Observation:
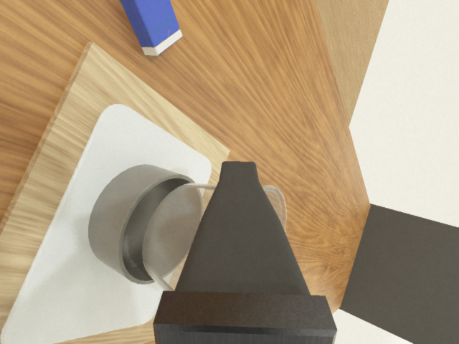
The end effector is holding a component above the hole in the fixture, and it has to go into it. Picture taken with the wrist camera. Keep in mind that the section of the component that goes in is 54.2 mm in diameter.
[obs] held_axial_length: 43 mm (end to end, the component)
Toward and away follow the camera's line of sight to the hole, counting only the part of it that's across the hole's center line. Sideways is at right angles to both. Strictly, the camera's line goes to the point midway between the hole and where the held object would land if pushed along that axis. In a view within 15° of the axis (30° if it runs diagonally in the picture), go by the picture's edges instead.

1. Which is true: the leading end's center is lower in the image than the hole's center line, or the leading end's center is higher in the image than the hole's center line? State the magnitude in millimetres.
higher, 2.3 mm
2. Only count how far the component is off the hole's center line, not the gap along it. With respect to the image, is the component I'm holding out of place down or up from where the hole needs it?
up
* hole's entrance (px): [167, 229]
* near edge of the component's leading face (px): [151, 216]
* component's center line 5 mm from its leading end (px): [189, 234]
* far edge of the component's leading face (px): [205, 242]
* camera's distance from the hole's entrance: 16.4 cm
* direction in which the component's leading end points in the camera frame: [-0.82, -0.24, 0.52]
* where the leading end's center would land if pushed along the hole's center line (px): [171, 226]
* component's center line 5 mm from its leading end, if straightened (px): [189, 234]
